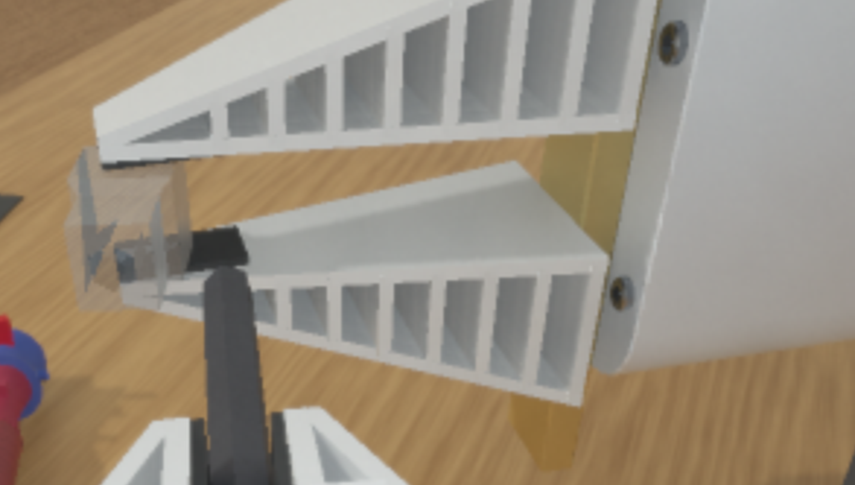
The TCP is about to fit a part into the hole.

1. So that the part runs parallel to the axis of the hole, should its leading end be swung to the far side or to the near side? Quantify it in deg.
near side, 3°
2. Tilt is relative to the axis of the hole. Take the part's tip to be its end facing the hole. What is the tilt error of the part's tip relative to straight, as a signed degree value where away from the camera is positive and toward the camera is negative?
+3°
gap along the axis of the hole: 6.5 mm
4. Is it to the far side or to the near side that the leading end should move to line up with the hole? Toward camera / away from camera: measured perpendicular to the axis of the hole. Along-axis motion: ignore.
far side
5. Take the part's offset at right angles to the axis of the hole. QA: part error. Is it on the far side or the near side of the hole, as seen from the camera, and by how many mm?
Near side, 6.2 mm
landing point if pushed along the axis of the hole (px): (232, 261)
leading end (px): (227, 286)
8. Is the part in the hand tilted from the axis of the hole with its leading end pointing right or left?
left
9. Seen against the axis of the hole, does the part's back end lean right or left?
right
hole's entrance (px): (112, 268)
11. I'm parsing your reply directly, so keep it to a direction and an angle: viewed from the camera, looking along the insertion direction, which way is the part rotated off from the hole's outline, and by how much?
counterclockwise 12°
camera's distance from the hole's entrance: 13.7 cm
